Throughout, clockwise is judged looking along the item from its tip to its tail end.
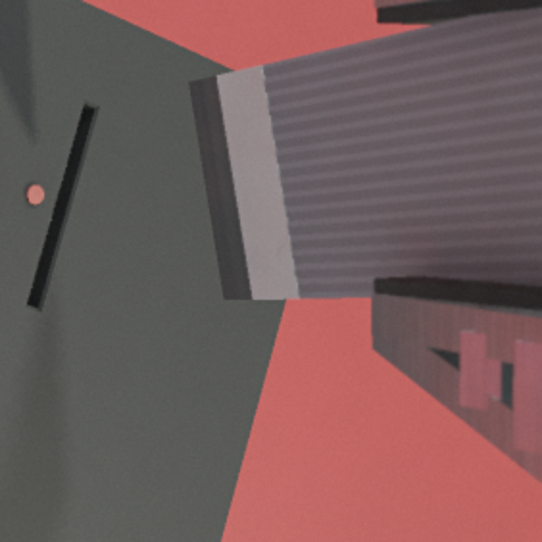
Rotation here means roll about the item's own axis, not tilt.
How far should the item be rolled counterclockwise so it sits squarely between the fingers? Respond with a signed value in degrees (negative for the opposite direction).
7
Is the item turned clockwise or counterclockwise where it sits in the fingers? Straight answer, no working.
clockwise
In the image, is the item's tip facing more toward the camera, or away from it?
away
